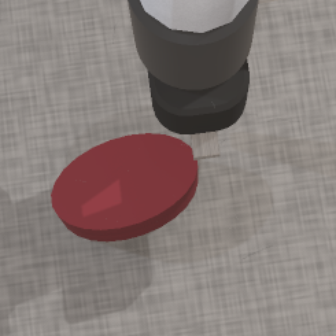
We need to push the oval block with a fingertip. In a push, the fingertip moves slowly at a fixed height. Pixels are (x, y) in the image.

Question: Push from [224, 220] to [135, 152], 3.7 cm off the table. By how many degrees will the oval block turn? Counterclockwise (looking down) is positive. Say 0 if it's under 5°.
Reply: 36
